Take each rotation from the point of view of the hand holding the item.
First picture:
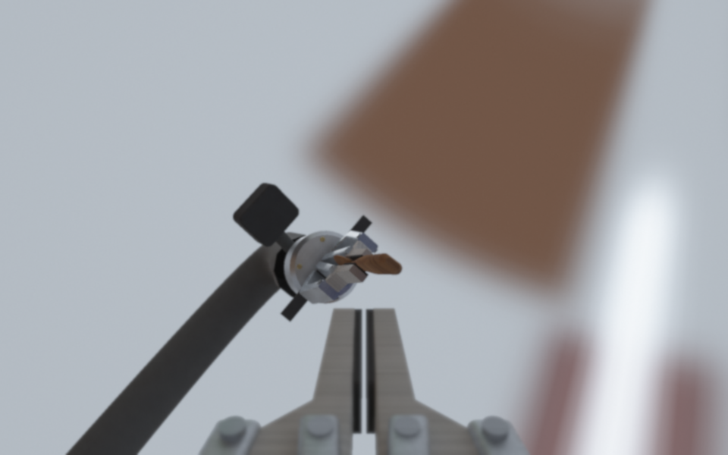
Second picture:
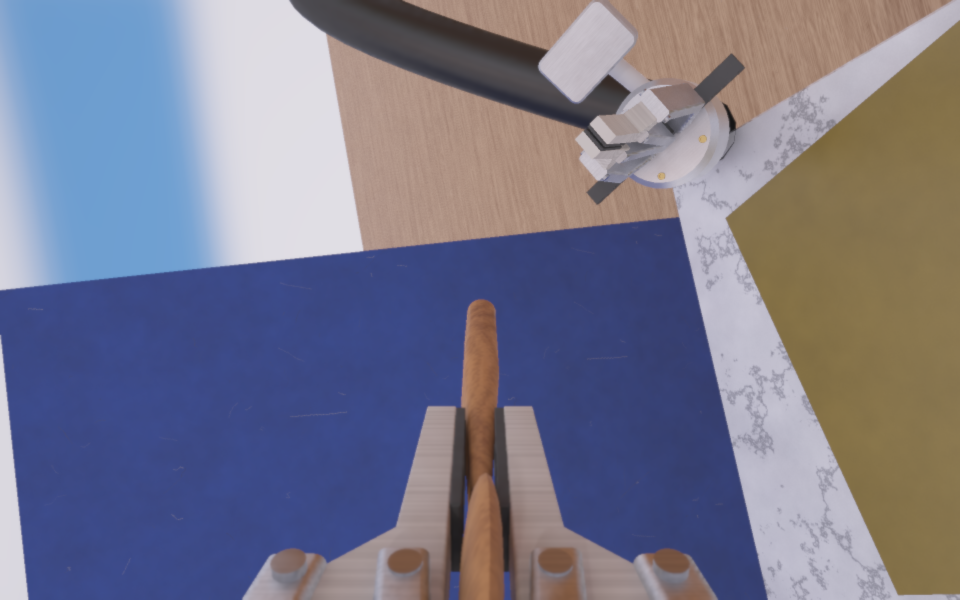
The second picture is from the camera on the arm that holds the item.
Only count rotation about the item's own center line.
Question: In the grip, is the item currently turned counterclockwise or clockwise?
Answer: clockwise
